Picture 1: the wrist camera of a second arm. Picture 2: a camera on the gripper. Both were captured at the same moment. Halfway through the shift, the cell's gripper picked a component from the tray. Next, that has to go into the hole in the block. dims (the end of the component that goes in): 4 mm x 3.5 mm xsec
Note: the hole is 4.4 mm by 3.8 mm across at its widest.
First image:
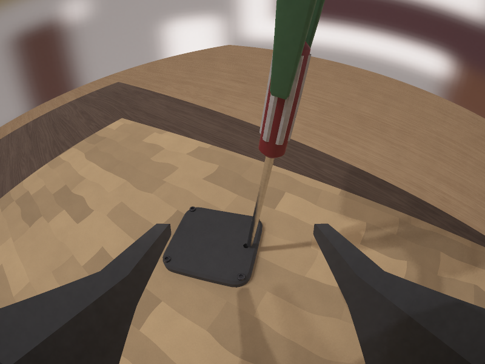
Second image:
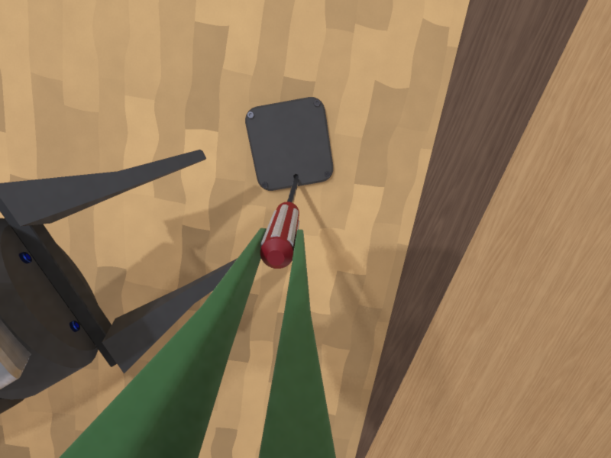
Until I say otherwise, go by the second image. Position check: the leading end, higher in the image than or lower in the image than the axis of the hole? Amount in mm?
2.3 mm lower
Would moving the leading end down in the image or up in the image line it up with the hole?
Up
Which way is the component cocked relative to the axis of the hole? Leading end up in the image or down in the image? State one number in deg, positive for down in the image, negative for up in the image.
-8
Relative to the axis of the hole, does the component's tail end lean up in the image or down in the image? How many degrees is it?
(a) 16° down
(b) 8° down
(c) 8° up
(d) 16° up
b
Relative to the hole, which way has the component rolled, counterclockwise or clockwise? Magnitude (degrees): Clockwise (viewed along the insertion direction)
Can't tell exactly from this view: probably between 35° clockwise and 11° counterclockwise. I'd look again from closer, or from another side.
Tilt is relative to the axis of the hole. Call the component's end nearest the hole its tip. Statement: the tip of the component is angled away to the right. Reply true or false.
true
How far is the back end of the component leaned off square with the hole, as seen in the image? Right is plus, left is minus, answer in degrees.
-3°
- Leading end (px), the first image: [249, 244]
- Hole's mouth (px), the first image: [246, 245]
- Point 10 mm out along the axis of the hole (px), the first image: [246, 237]
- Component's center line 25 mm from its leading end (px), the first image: [254, 223]
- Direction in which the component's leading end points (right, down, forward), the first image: [-0.10, 0.69, 0.72]
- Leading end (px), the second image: [296, 179]
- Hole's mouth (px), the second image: [295, 176]
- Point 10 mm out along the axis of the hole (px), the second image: [295, 177]
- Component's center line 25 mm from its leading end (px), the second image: [294, 187]
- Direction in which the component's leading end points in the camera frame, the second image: [0.03, -0.37, 0.93]
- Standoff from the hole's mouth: 2.0 mm
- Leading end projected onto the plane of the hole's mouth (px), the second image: [296, 179]
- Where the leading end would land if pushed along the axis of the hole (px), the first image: [249, 246]
